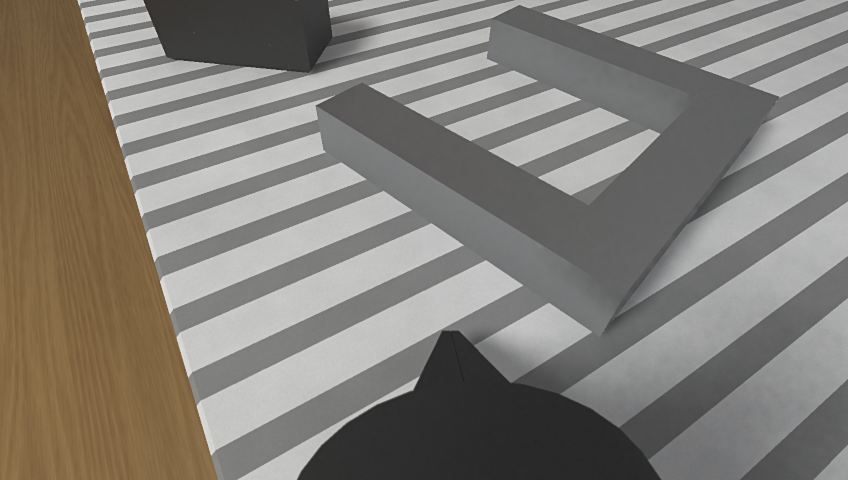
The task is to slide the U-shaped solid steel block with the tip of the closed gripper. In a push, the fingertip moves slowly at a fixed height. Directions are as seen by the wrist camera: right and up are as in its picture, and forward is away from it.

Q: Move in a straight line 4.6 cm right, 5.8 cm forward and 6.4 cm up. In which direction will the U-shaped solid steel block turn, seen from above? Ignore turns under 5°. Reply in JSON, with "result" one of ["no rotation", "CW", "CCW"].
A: {"result": "no rotation"}
